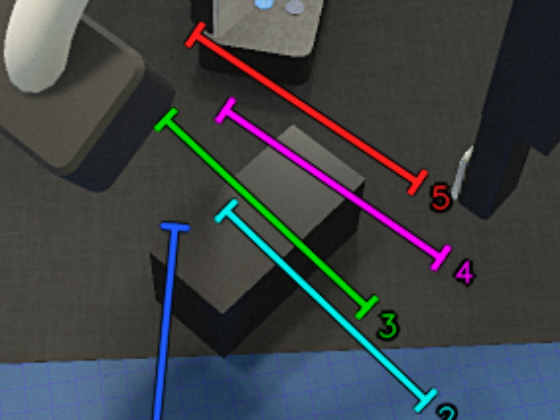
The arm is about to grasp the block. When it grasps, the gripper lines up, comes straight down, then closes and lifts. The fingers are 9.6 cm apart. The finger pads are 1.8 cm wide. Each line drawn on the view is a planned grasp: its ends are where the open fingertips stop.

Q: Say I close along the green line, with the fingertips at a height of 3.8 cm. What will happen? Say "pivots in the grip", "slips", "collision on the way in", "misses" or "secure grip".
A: misses
